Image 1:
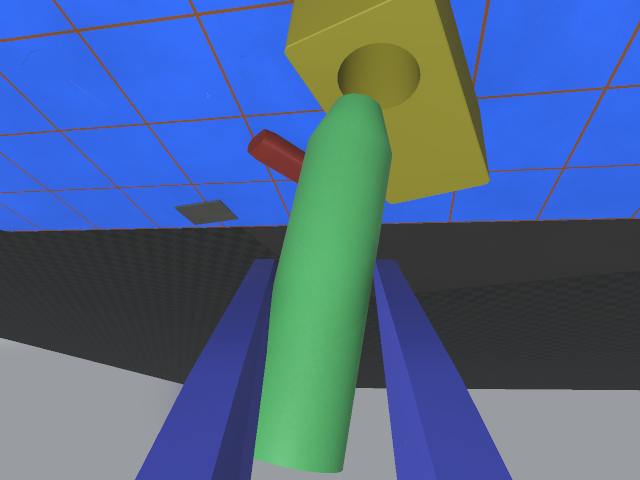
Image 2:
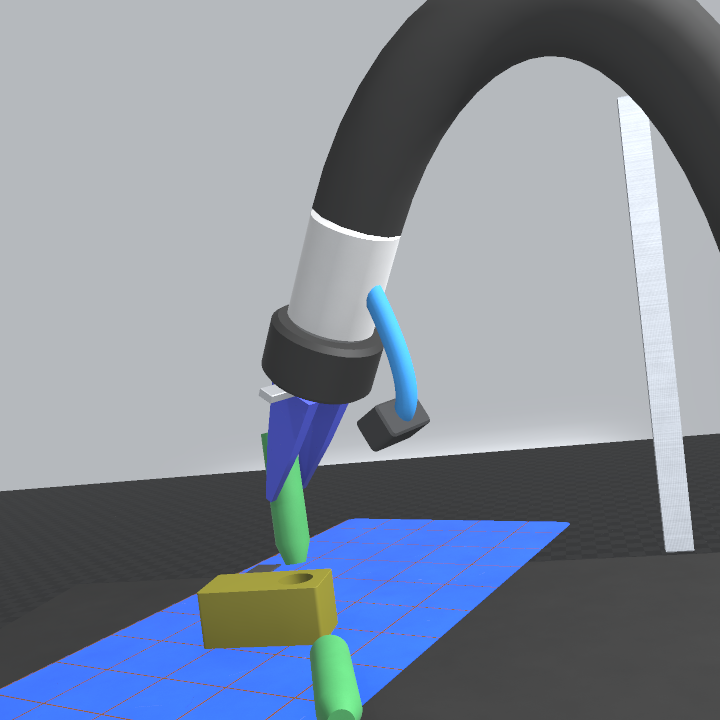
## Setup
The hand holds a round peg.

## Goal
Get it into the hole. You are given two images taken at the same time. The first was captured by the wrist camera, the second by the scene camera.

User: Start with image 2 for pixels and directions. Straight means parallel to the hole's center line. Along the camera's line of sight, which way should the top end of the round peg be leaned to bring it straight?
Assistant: Toward the camera
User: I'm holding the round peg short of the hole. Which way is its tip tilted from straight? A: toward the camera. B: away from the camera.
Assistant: A
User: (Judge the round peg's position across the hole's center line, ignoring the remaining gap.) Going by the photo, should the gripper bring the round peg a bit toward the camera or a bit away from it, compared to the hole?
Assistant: A bit toward the camera, 7 mm.
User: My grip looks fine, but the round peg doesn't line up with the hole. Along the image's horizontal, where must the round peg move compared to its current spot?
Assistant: To the left of it.
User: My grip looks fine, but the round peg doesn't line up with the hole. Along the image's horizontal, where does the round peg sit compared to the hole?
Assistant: To the right of it.
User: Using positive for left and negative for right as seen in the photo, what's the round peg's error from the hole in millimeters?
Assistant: -1 mm
